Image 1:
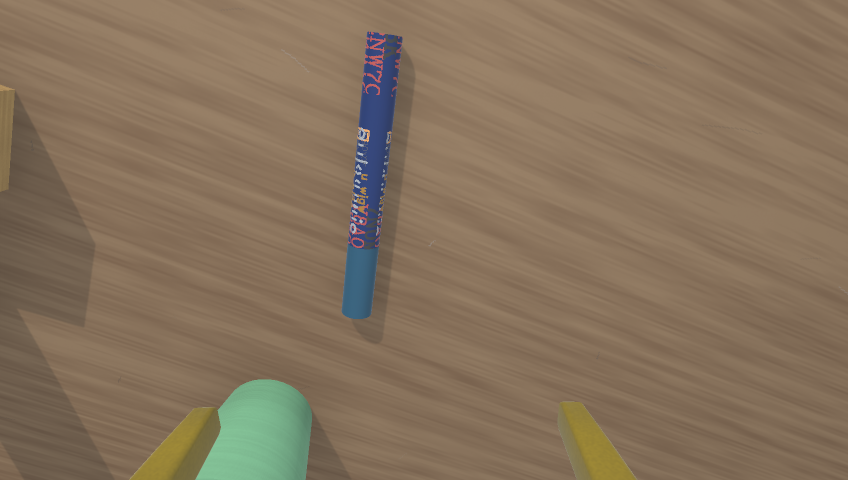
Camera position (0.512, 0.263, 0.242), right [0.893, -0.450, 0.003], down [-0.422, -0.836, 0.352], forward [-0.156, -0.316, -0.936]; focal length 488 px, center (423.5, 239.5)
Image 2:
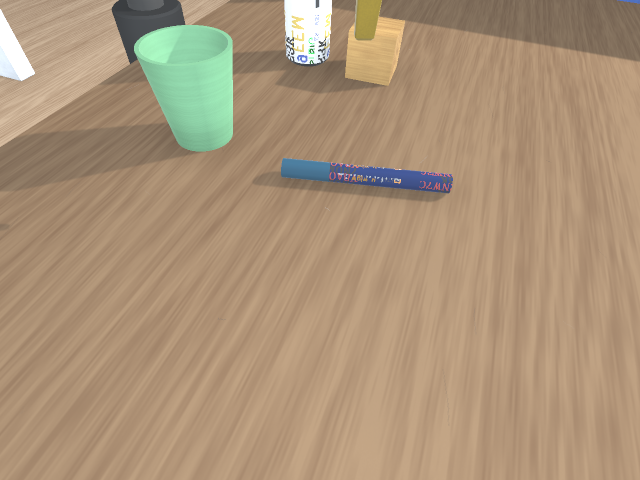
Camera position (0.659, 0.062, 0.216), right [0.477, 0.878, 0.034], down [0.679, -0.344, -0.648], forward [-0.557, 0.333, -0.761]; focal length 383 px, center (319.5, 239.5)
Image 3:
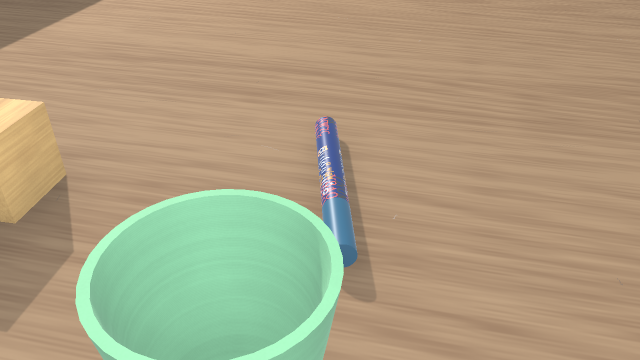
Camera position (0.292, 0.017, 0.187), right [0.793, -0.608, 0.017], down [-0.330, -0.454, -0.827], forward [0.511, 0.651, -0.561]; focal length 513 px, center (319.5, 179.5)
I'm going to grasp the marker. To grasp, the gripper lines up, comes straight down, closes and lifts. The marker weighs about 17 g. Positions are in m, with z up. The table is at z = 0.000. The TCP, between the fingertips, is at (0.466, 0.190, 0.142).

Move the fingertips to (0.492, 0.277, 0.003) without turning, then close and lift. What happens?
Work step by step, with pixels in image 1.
Open fingertips: (274, 48) and (462, 45)
Their height above the table: 0.003 m
Way in: clear.
The fingers overlap it by 0.014 m from their tips.
Width at the pads: 0.016 m
Once gripped, the pads press on it head-on.
Weight: about 17 g
Center of mass: (369, 187), 0.066 m horizontally from the middle of where it's gripped
The pads can hold that.
Answer: It's held firmly, and lifts cleanly.

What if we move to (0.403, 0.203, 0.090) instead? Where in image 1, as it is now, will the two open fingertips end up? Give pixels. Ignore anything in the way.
(110, 357) and (345, 354)
